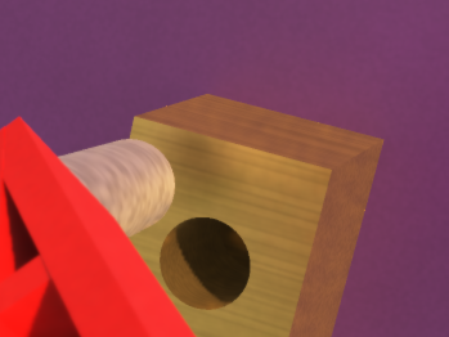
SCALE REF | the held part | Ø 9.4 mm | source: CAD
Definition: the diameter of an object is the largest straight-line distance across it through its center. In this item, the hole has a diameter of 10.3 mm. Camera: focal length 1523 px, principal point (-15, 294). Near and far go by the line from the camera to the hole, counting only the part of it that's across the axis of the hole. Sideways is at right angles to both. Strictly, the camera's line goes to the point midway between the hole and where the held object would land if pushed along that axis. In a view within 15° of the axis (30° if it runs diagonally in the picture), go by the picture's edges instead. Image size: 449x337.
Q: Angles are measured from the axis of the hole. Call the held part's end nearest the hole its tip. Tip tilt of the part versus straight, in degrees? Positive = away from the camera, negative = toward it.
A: +6.9°
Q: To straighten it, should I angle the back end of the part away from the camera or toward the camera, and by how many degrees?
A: Away from the camera, 6.9 degrees
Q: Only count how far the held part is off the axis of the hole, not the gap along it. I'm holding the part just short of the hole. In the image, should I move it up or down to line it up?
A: down
